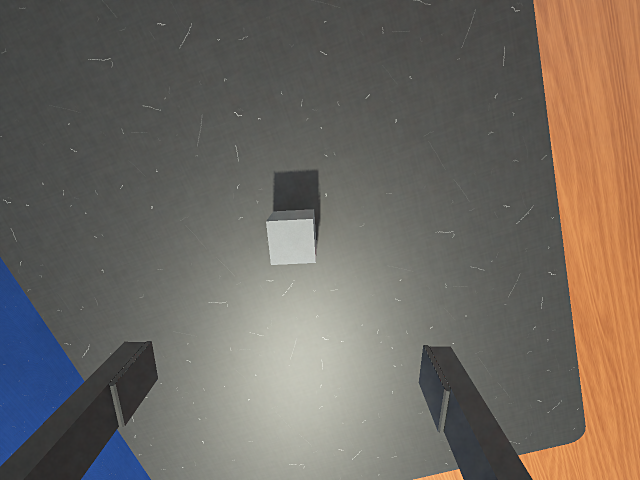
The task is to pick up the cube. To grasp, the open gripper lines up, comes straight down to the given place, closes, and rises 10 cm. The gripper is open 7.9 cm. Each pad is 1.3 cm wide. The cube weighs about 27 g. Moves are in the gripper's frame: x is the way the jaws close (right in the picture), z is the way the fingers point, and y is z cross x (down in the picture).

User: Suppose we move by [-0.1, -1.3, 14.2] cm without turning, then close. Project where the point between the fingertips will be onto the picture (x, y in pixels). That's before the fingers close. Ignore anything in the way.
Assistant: [308, 214]

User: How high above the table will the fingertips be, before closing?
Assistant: 1.3 cm

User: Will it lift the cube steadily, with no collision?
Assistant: Yes
